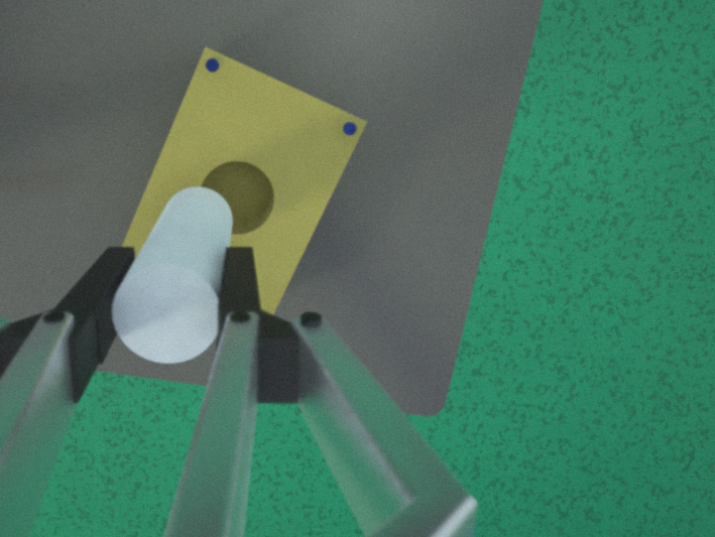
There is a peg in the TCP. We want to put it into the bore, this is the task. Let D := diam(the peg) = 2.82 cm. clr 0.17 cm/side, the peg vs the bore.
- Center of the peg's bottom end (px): x=197, y=220
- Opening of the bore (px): x=236, y=198
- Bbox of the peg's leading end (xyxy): [163, 186, 232, 253]
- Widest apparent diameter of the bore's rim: 75 px
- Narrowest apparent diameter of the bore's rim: 73 px
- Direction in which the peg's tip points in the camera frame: [0.00, -0.25, 0.97]
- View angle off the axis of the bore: 11°

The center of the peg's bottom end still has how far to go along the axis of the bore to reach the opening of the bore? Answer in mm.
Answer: Unclear when looking along the axis: roughly 8 to 32 mm. A look from the side would help.
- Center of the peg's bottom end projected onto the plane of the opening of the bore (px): x=200, y=214
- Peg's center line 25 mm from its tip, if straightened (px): x=191, y=236

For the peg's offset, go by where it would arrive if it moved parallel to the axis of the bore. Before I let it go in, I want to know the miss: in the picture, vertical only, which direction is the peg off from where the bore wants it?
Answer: Down

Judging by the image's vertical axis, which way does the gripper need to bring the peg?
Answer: Up

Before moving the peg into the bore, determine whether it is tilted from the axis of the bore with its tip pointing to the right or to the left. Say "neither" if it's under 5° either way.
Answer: neither

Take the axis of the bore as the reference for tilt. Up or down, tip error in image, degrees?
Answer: Up 3°

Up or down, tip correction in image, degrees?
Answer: Down 3°
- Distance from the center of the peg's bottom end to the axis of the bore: 17.1 mm
